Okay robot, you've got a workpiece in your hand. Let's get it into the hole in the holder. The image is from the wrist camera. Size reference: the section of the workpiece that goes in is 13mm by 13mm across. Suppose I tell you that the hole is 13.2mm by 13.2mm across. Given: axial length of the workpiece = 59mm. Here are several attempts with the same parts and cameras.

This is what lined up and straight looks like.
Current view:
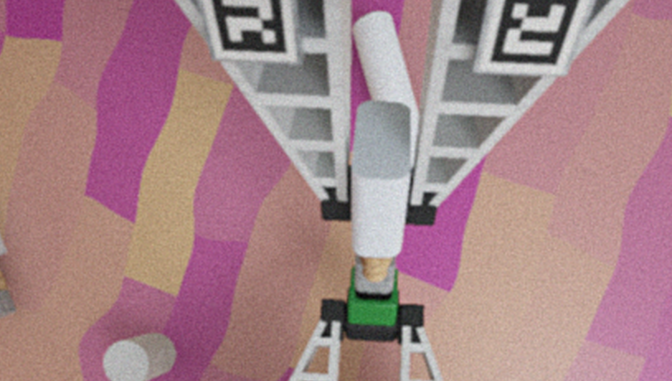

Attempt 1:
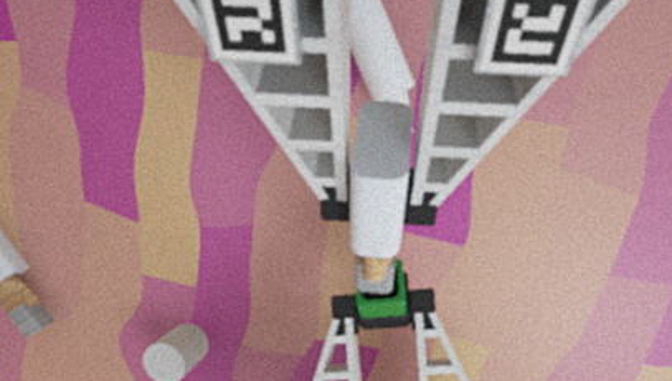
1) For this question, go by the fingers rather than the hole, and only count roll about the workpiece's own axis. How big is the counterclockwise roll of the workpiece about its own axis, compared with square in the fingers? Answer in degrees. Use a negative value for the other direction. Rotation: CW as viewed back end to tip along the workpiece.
-2

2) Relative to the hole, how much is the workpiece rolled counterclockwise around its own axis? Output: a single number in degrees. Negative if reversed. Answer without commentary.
-7

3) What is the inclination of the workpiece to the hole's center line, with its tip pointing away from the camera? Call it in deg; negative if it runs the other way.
-12

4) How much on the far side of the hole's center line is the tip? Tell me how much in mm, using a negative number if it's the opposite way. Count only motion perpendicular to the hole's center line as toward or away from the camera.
1
